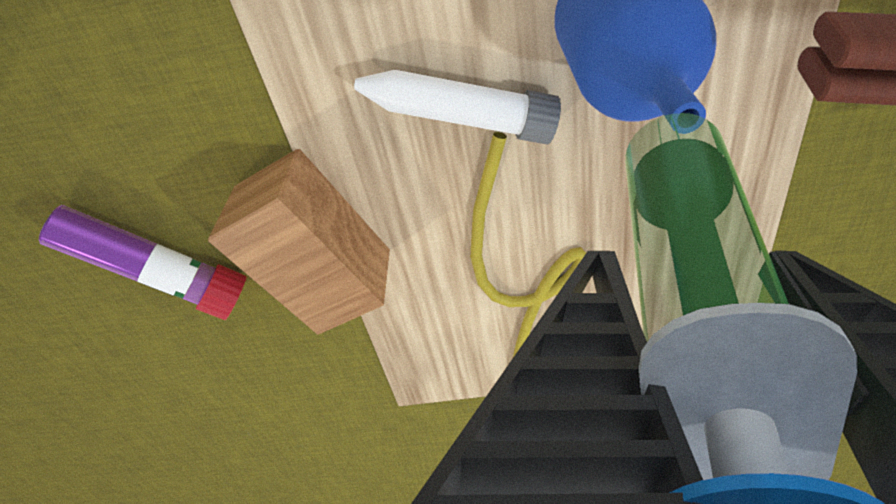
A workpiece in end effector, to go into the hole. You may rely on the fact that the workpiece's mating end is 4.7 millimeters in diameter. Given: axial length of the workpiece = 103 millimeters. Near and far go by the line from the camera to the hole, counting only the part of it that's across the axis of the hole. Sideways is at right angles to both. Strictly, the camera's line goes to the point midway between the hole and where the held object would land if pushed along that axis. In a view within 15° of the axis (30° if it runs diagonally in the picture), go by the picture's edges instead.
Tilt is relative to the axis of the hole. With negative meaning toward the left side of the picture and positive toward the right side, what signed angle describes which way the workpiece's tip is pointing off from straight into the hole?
+8°

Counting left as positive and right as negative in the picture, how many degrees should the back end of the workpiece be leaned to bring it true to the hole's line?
-8°

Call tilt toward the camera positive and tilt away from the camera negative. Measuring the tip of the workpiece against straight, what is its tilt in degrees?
-9°

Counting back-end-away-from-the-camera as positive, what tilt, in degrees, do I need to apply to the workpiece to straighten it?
9 degrees

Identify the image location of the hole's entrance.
(688, 118)

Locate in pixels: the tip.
(665, 121)

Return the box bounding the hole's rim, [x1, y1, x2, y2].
[677, 108, 699, 127]

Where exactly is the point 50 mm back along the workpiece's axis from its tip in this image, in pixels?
(695, 246)

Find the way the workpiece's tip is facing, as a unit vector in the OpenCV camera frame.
[0.18, -0.63, 0.76]

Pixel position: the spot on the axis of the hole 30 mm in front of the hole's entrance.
(736, 185)

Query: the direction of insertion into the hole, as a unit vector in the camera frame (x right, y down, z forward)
[-0.02, -0.65, 0.76]

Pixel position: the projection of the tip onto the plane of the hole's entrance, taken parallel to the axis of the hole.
(664, 119)
